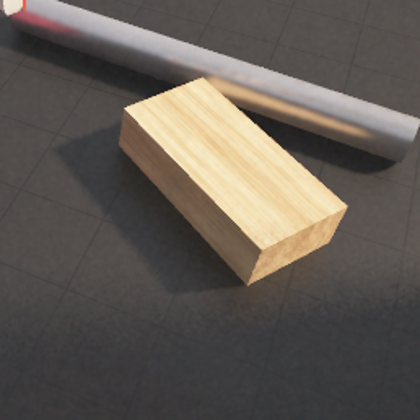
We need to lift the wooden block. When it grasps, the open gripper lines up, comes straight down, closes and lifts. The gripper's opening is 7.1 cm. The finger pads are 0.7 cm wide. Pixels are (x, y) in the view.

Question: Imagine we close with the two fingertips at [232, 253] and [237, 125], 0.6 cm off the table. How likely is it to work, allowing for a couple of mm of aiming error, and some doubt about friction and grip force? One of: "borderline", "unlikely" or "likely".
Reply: borderline
